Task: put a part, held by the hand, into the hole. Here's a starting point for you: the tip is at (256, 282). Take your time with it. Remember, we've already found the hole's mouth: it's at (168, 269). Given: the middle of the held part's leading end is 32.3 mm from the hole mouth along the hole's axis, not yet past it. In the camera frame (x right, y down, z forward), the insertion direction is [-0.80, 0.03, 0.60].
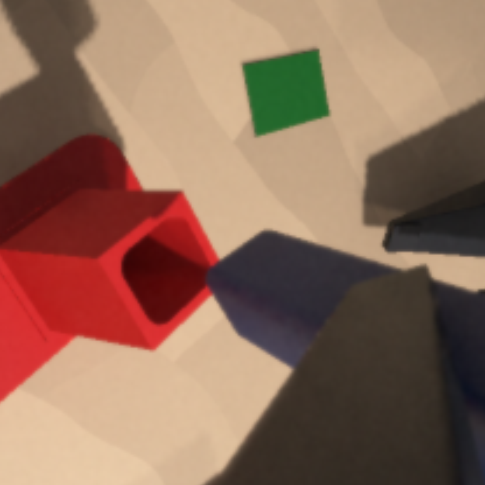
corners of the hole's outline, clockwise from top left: (113, 261), (179, 206), (217, 276), (156, 333)
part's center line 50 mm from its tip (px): (370, 334)
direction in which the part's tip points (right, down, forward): [-0.54, -0.03, 0.84]
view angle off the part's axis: 24°
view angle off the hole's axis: 37°
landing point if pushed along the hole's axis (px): (164, 273)
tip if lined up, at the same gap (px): (260, 278)

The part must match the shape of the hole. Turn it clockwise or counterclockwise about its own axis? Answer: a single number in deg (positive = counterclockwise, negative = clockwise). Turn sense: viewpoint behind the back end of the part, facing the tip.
0

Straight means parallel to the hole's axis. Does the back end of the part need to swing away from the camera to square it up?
Yes

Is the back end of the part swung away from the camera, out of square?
No

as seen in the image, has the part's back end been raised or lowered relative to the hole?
it's been lowered.

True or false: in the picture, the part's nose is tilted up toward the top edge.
True

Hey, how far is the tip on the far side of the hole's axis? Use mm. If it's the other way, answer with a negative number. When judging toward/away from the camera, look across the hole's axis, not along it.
-1.0
